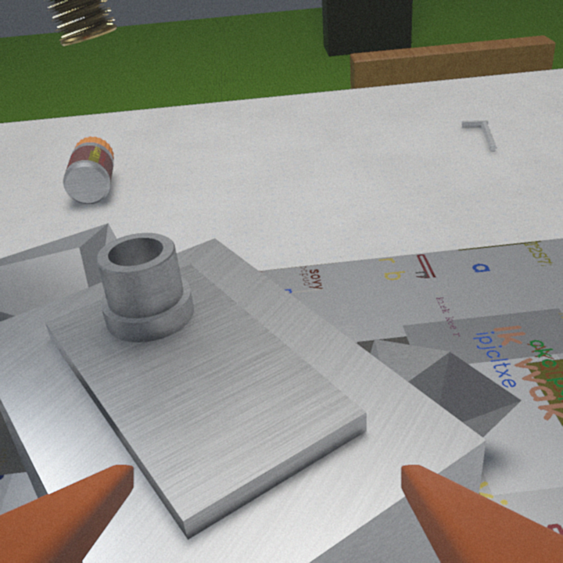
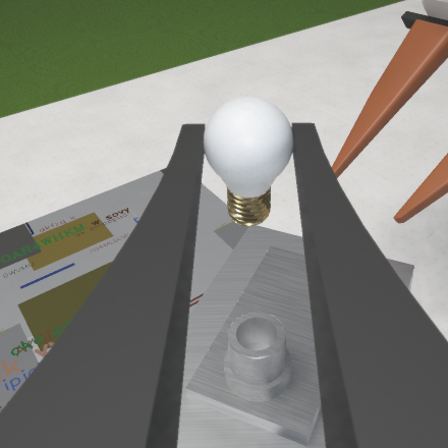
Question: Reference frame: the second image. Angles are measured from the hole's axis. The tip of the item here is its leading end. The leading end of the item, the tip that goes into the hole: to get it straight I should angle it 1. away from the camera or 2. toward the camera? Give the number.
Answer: 2
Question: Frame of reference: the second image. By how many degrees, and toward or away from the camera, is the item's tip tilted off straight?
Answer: 12 degrees, away from the camera.
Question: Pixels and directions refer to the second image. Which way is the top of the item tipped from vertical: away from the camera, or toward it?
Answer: toward
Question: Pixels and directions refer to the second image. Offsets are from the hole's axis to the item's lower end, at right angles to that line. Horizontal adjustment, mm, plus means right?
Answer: 1.0 mm
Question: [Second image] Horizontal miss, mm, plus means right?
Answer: -1.0 mm
